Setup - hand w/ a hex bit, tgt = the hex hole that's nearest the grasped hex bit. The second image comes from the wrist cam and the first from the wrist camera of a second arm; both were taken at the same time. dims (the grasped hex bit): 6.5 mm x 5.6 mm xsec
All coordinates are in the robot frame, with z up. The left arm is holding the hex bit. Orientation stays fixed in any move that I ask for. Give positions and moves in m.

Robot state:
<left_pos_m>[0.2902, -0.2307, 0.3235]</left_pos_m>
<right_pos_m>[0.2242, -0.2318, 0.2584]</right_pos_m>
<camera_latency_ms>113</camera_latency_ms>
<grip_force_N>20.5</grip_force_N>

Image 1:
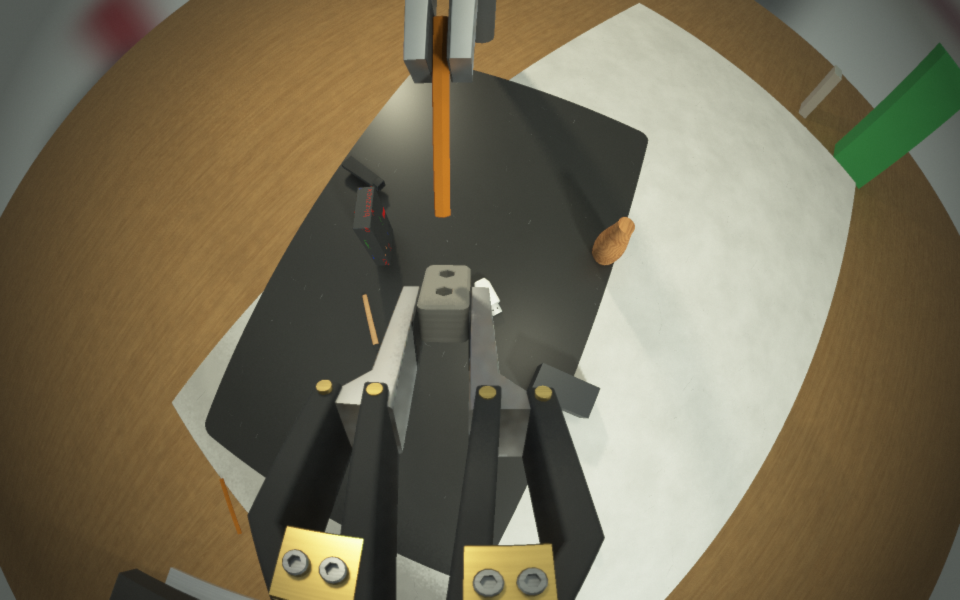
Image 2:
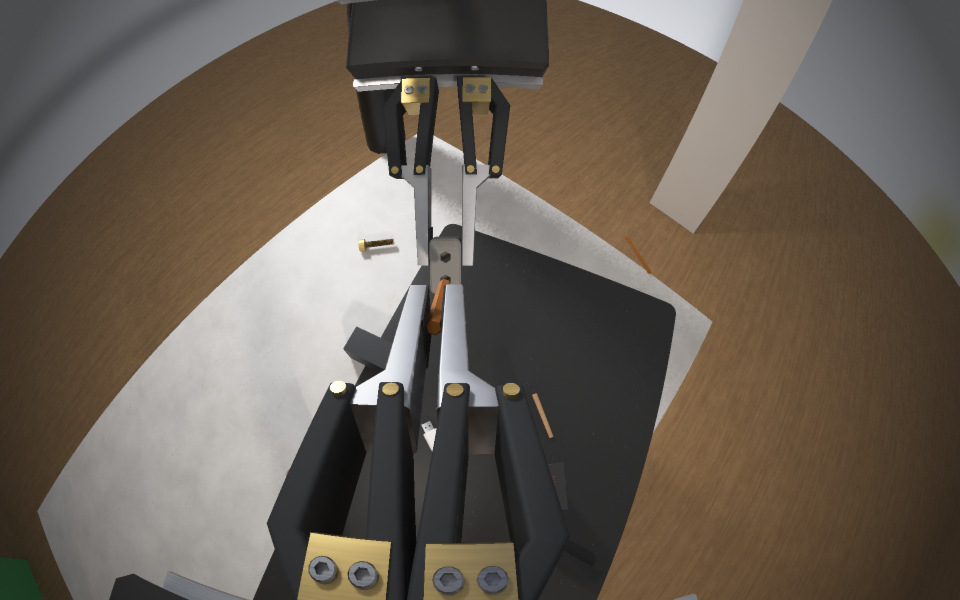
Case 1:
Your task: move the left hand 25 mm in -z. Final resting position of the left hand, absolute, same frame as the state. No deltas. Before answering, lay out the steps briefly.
Now at [0.2902, -0.2307, 0.3235]
Move by [0.0000, 0.0000, -0.0250]
x: 0.2902 + 0.0000 = 0.2902
y: -0.2307 + 0.0000 = -0.2307
z: 0.3235 - 0.0250 = 0.2985
Answer: [0.2902, -0.2307, 0.2985]
